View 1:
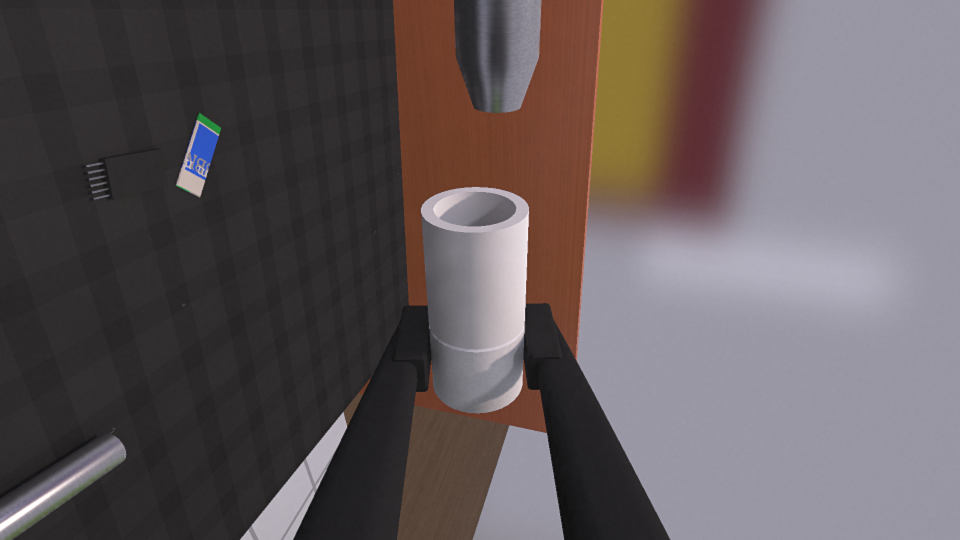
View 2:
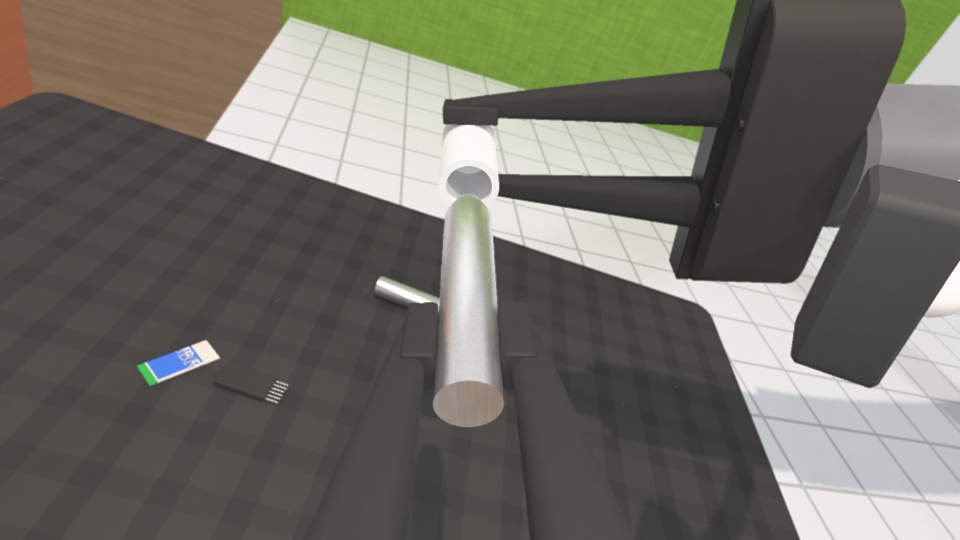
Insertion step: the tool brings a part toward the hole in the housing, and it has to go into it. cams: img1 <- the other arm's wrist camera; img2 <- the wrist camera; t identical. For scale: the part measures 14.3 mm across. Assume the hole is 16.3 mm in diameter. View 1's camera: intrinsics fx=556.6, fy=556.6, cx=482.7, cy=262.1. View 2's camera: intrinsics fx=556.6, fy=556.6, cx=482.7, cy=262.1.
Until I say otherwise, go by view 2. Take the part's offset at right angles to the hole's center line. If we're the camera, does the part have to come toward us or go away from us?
away from us
